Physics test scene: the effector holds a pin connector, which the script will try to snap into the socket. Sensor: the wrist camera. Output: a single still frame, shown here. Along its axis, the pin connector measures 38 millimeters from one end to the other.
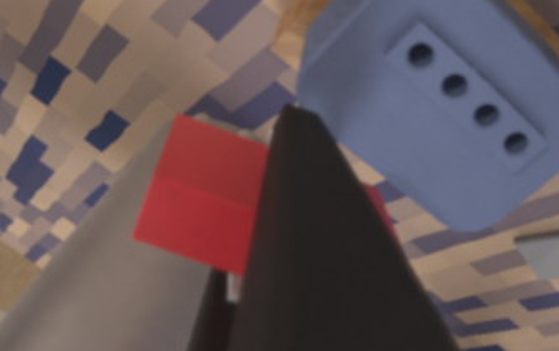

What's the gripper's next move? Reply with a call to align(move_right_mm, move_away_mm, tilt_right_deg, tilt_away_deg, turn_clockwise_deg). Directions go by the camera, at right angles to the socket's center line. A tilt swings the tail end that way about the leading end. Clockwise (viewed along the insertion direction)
align(35.0, -7.4, -9, 11, 17)
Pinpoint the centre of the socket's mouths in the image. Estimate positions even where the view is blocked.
(471, 102)
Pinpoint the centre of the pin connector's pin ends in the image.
(266, 145)
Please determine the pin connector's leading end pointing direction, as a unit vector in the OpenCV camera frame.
[0.00, -0.39, 0.92]
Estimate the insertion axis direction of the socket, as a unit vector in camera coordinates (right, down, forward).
[0.14, -0.56, 0.81]
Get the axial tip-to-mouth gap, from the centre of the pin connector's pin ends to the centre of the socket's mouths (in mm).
1.2 mm
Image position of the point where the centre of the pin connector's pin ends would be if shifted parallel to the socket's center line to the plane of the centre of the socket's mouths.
(267, 142)
